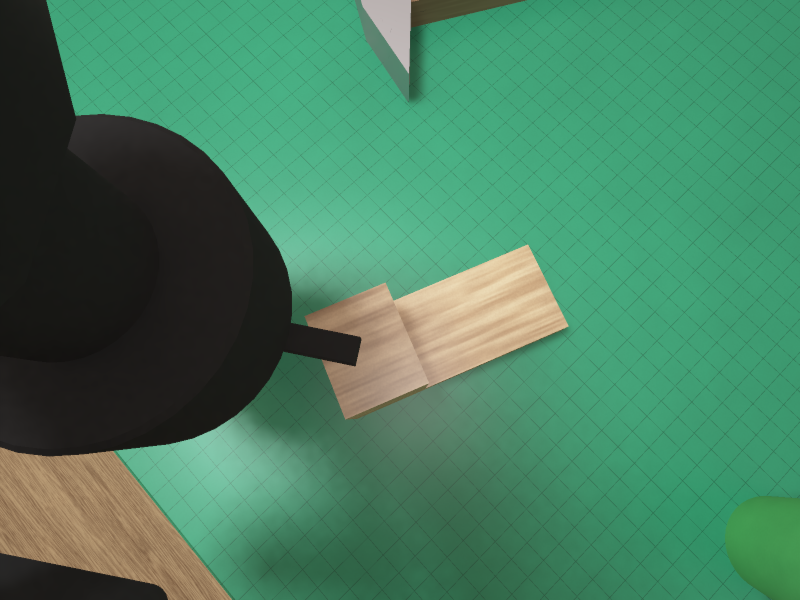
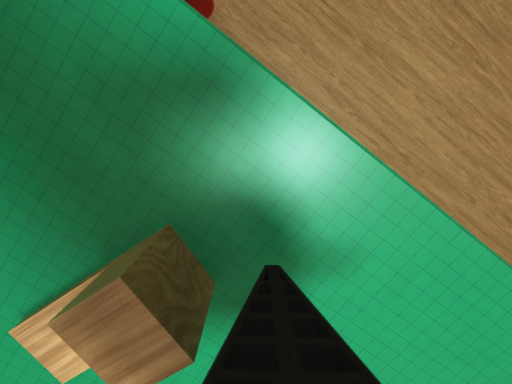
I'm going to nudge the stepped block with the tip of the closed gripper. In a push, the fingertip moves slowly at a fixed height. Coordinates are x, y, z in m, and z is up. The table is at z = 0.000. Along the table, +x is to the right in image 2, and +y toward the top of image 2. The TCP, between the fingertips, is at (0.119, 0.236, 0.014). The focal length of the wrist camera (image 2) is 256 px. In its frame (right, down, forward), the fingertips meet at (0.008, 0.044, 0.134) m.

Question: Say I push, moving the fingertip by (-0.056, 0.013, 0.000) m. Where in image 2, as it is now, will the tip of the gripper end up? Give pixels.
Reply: (162, 253)

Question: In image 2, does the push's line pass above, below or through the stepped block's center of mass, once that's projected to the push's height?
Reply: Above it

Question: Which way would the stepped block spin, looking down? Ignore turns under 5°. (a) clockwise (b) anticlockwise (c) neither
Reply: b
